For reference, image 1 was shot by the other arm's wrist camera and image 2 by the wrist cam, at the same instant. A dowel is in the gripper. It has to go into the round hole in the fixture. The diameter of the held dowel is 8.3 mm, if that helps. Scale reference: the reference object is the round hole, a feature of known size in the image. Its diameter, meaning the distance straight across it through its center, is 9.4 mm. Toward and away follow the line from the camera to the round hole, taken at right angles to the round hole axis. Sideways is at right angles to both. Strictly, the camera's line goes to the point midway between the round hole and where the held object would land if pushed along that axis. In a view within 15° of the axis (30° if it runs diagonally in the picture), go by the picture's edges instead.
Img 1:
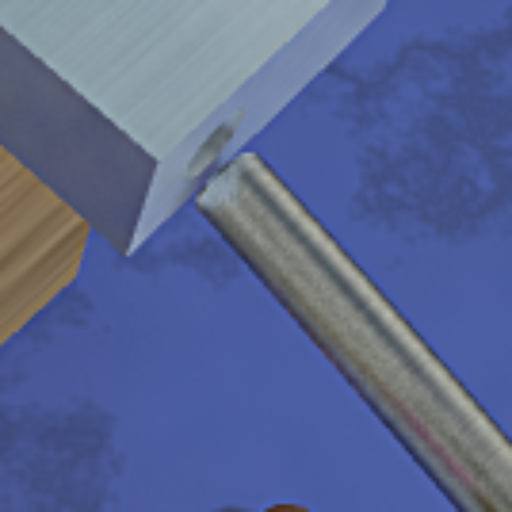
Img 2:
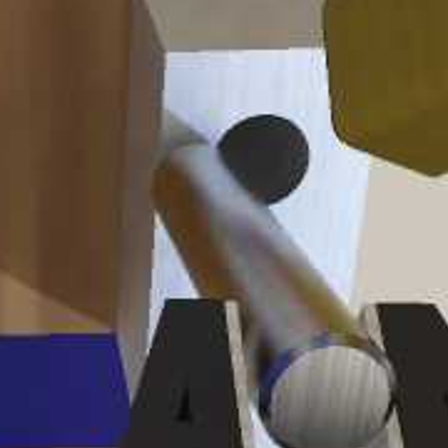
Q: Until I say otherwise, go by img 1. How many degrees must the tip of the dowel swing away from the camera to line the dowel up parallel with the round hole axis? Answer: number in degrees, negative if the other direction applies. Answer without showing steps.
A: -4

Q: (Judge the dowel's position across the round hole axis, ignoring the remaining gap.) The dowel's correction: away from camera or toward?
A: Toward the camera.

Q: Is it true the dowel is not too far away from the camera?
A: No

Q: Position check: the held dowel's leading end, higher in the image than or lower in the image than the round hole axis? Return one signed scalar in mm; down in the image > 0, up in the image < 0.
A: 1.7

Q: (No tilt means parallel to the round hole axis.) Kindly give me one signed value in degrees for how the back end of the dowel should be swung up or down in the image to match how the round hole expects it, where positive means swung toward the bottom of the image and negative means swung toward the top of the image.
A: -7°
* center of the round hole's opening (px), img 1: (213,145)
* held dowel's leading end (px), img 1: (224,177)
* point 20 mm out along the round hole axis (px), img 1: (369,280)
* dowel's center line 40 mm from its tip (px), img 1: (486,478)
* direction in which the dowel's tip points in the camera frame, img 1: [-0.59, -0.71, 0.38]
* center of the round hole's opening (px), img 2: (260,162)
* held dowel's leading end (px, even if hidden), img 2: (193,186)
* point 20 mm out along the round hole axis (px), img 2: (302,247)
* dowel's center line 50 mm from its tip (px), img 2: (310,371)
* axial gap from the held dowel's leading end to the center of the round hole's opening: 1.6 mm
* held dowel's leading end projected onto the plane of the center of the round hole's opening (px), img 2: (191,180)
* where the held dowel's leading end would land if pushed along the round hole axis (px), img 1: (212,166)
